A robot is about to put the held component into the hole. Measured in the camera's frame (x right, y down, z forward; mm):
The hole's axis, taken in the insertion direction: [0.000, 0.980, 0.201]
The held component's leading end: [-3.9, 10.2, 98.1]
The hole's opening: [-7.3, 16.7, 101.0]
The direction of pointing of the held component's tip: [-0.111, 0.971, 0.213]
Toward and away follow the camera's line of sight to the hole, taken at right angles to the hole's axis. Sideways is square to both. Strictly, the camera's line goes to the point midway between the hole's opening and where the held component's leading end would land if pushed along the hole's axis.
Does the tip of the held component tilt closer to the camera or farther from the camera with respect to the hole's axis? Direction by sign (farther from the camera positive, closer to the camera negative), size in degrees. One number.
1.1
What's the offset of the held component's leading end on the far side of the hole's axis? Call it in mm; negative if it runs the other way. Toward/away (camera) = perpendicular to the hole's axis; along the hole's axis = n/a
-1.8
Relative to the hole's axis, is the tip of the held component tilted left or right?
left
